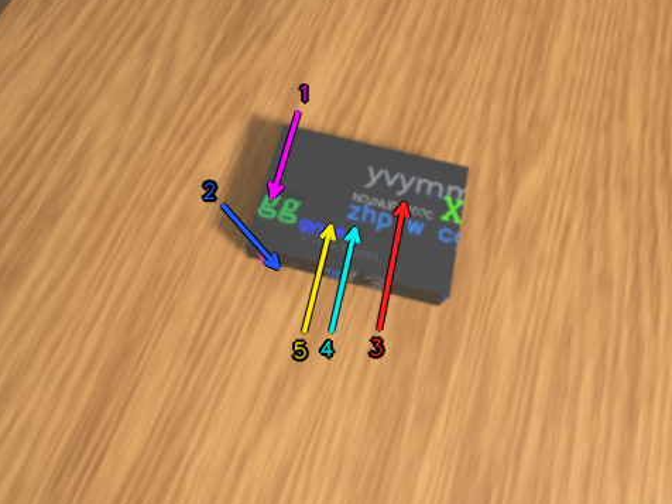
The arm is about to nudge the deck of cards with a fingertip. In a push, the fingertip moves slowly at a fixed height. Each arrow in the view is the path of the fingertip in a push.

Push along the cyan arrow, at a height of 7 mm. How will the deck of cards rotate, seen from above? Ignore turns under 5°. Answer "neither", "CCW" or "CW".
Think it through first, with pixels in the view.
The push goes from (331, 330) to (355, 229).
In the view, it goes mostly up.
The center of mass is at (358, 212).
The push's line passes through the center of mass.
Pushing up, through the center of mass, slides it with almost no turn.
Answer: neither
